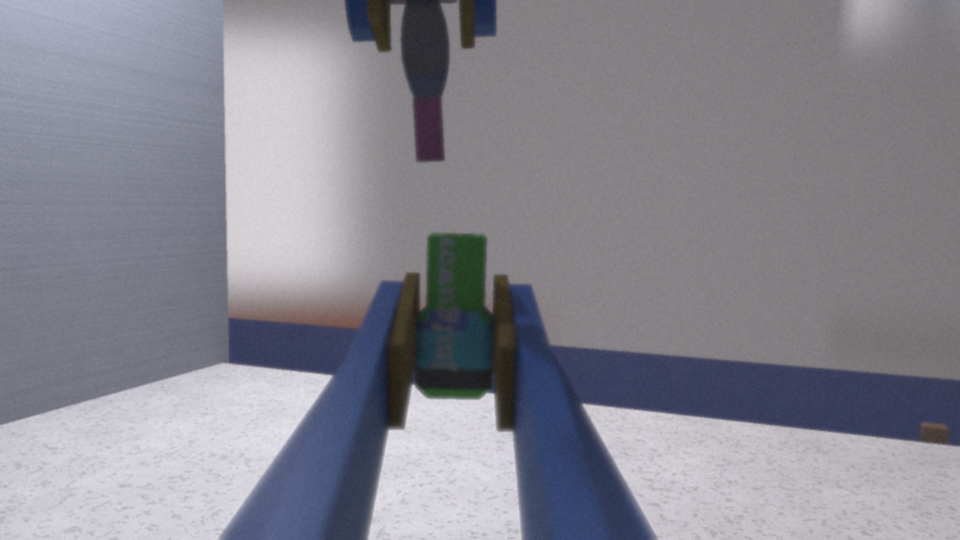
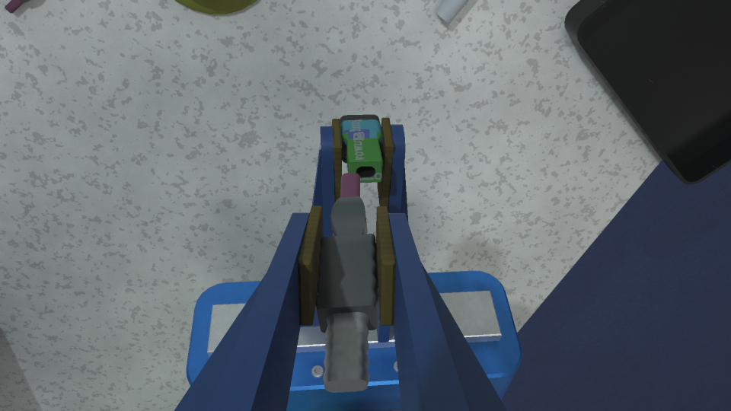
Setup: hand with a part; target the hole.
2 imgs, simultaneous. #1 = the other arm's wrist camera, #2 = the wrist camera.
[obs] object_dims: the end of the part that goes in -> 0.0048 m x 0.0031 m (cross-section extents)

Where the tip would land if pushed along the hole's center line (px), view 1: [429, 231]
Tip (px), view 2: [350, 177]
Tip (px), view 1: [430, 161]

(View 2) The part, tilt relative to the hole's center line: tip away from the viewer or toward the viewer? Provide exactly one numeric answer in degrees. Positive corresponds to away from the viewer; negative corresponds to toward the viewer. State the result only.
-2

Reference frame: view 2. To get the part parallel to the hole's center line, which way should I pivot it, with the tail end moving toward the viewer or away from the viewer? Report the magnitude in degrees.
Toward, 2 deg

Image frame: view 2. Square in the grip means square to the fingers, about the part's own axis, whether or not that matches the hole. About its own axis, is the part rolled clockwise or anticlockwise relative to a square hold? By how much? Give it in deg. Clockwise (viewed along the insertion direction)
Anticlockwise, 6 deg
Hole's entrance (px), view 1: [457, 234]
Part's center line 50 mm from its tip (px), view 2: [347, 339]
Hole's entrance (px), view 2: [365, 172]
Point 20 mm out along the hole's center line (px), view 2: [372, 215]

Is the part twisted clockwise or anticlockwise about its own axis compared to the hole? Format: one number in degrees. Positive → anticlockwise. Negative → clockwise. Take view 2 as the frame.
6
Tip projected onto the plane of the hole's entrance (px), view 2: [347, 153]
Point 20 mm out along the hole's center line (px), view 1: [460, 106]
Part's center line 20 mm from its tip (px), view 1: [423, 37]

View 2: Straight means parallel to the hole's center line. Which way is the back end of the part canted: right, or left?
It's canted left.

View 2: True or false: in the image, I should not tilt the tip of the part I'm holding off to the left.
False

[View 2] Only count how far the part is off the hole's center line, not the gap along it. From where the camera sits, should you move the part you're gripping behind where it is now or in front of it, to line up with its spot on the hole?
Behind

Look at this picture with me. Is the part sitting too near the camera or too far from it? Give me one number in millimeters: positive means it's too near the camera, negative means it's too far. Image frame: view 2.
+6.5 mm

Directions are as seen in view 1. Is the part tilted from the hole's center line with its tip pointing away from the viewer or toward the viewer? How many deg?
Away, 3 deg
